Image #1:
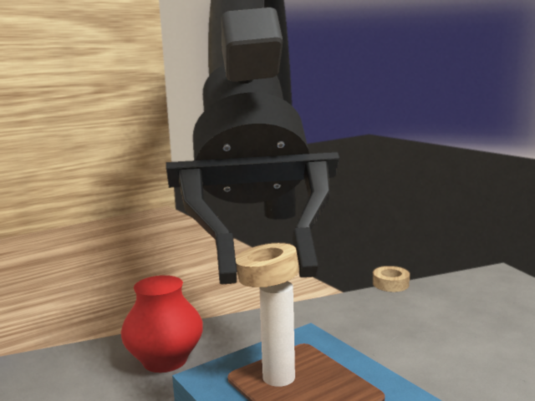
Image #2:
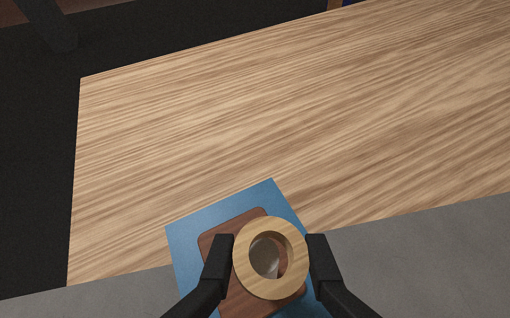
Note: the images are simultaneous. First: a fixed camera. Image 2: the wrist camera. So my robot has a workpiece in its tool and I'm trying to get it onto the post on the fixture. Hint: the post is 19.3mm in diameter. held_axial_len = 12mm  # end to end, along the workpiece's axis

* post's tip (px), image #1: [276, 286]
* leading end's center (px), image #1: [269, 274]
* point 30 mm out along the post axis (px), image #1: [274, 236]
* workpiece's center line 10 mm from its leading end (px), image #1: [266, 258]
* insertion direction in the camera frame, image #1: [0.03, 0.96, 0.27]
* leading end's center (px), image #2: [267, 258]
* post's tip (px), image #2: [261, 254]
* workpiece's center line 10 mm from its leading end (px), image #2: [270, 254]
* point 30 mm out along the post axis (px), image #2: [258, 237]
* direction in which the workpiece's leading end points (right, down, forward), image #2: [-0.08, 0.57, 0.82]
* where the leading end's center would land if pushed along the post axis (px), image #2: [267, 261]
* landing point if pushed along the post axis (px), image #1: [269, 284]
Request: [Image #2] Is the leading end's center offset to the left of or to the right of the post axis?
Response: right
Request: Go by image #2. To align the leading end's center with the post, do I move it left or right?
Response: left
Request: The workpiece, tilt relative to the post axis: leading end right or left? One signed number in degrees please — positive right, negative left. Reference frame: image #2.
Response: -8
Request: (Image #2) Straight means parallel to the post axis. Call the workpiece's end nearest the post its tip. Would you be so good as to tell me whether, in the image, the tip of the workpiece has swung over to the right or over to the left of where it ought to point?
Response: It has swung 8° over to the left.
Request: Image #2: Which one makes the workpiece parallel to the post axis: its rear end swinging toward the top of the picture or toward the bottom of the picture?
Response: up
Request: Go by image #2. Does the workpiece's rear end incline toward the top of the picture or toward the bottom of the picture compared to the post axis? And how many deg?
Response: down, 2°
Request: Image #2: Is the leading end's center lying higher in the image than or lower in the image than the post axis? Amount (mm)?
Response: lower, 3.3 mm
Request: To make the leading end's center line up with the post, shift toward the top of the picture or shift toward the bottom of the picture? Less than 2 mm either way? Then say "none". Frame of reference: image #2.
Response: up
